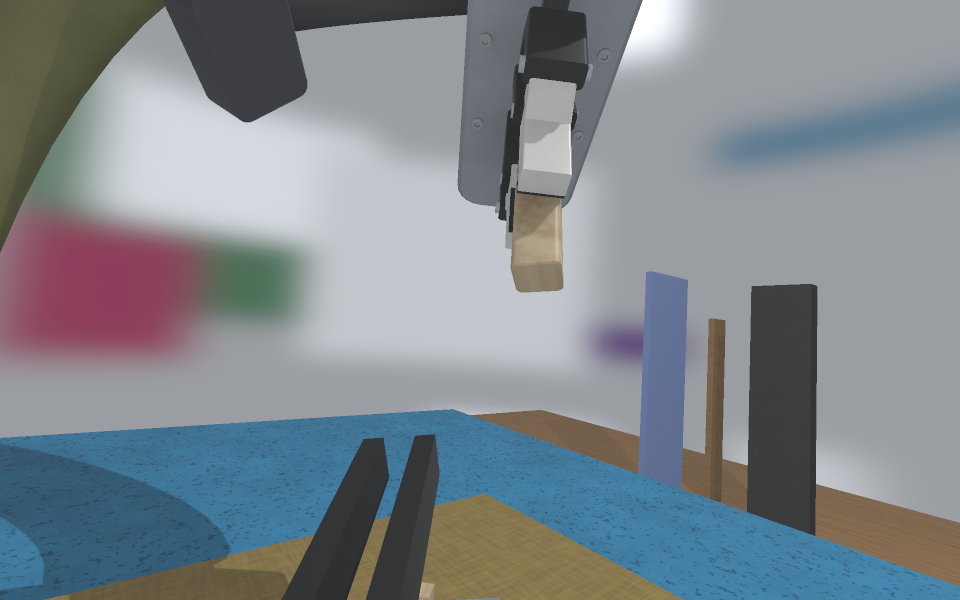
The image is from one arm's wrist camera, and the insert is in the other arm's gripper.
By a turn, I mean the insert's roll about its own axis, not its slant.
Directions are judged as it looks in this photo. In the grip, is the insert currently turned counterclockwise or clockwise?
counterclockwise
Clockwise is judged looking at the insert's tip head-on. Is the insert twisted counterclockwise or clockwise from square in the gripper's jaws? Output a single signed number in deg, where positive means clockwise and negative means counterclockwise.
-18
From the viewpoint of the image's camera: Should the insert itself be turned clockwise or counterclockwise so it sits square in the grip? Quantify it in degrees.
clockwise, 18°
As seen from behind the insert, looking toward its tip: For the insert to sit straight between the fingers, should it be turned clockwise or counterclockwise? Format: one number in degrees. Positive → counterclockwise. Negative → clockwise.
18
